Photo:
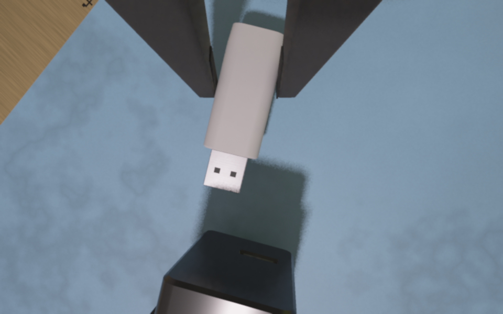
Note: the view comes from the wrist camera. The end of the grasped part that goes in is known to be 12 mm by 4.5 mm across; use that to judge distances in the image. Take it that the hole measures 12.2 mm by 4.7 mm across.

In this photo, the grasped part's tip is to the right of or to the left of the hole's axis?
Left

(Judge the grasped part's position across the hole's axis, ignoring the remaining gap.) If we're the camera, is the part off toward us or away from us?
away from us

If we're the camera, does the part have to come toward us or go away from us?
toward us

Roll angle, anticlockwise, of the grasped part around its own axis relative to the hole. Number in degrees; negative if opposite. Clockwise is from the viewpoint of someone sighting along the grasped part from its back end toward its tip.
6
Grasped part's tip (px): (221, 188)
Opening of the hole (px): (258, 256)
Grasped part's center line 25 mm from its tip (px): (239, 113)
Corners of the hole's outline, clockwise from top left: (240, 249), (278, 259), (277, 264), (238, 253)
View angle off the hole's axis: 72°
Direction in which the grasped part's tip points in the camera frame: [-0.24, 0.97, 0.06]
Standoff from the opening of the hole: 16.7 mm
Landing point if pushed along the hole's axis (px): (209, 237)
